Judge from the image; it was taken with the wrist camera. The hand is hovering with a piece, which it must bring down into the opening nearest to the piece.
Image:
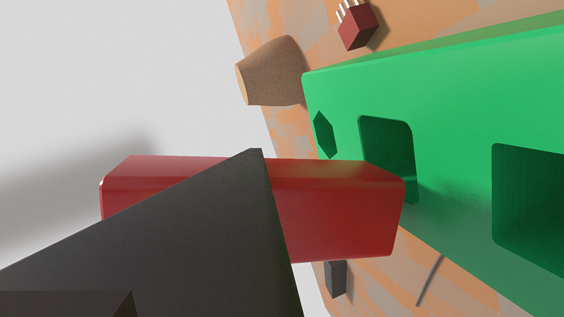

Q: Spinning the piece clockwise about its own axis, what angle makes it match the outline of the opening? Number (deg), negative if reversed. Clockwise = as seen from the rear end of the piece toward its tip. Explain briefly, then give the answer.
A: Across its tip, its midline runs from (369, 236) to (382, 170)
Matched to the opening, that would run from (369, 236) to (381, 170)
So it's rolled about 1° clockwise
Answer: -1
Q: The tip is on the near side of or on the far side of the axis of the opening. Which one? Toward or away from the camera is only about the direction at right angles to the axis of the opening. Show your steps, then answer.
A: Tip at (375, 204), opening at (384, 157)
Gap along the axis ≈ 9.5 mm
Pushed straight in, it lands at (391, 198)
Its miss has a component of 12.1 px to the far side
Scale that way ≈ 1.02 px/mm
Offset = 12.1 / 1.02 = 11.9 mm
Answer: Far side
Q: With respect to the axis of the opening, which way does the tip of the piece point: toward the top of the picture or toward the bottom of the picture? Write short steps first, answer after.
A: Tip at (375, 204)
50 mm back along its center line: (284, 206)
If it were straight, that would be at (288, 240)
The difference has a component of 32.9 px toward the top of the picture
At about 2.1 px/mm, that's 32.9 / 2.1 = 15.7 mm
Its rear end leans asin(15.7 / 50) = 18° that way, so its tip points toward the bottom of the picture
Answer: Down
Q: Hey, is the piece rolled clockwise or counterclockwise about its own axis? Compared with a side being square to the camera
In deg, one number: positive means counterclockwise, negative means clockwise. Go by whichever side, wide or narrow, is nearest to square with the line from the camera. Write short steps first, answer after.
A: Across its tip, its midline runs from (369, 236) to (382, 170)
Square to the camera, that would run from (378, 241) to (372, 169)
So it's rolled about 25° clockwise
Answer: -25
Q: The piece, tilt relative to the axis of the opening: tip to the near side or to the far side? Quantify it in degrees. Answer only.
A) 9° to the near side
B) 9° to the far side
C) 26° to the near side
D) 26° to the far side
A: B
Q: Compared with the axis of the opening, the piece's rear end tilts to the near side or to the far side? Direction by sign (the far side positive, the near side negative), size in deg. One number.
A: -9
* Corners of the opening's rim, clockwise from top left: (356, 115), (409, 122), (418, 207), (367, 180)
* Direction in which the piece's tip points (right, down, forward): [0.97, 0.02, 0.25]
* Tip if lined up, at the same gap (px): (368, 163)
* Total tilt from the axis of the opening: 20°
